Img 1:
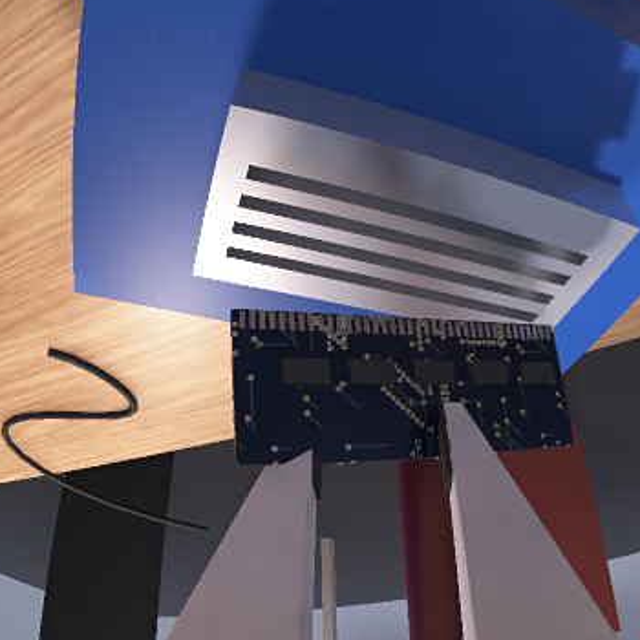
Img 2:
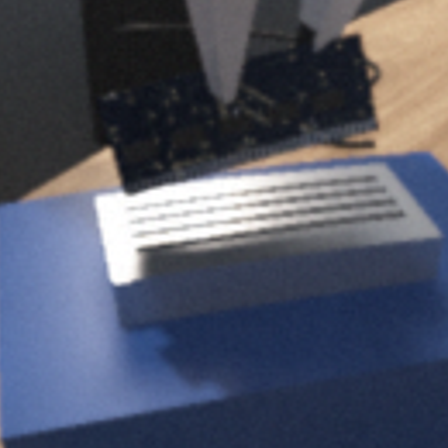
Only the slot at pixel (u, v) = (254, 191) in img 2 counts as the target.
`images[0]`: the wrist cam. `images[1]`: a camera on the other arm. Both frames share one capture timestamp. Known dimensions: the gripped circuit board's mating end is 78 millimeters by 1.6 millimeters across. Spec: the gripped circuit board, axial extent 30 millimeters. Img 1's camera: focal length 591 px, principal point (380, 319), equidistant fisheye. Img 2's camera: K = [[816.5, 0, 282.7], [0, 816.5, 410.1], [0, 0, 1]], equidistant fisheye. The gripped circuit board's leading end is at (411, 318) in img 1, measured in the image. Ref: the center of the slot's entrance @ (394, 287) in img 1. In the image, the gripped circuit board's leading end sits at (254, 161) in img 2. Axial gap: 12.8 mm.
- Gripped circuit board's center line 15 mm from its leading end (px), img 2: (242, 112)
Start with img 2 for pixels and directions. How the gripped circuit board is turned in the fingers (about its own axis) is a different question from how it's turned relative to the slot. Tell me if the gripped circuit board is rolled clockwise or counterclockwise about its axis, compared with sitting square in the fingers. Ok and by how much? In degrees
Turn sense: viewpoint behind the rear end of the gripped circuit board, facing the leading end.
23.3° clockwise
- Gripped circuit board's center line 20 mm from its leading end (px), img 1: (422, 408)
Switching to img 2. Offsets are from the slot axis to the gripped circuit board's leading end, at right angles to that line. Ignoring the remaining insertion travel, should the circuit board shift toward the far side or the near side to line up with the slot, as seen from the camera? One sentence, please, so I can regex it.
It should shift toward the far side.
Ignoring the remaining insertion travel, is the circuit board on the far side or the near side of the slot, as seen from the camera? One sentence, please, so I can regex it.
It is on the near side.
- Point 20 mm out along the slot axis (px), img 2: (254, 132)
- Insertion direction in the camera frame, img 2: [-0.02, 0.71, 0.70]
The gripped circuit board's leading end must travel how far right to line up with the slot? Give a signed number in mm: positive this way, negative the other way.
-0.1
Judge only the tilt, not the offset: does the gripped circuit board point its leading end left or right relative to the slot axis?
Right
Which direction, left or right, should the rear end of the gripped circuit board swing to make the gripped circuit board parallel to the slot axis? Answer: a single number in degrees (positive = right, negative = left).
13.1
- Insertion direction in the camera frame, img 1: [-0.06, -0.78, 0.63]
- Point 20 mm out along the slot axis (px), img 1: (401, 356)
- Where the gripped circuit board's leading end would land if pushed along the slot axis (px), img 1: (406, 275)
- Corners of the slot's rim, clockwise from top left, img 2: (123, 207), (374, 175), (379, 180), (124, 212)
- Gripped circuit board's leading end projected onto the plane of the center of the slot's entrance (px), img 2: (254, 199)
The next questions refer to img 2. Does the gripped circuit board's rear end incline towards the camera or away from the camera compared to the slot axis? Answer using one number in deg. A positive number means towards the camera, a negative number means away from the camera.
-13.9
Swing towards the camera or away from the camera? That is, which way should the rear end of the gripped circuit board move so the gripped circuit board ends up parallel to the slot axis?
Towards
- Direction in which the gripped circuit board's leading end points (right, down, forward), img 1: [-0.10, -0.94, 0.34]
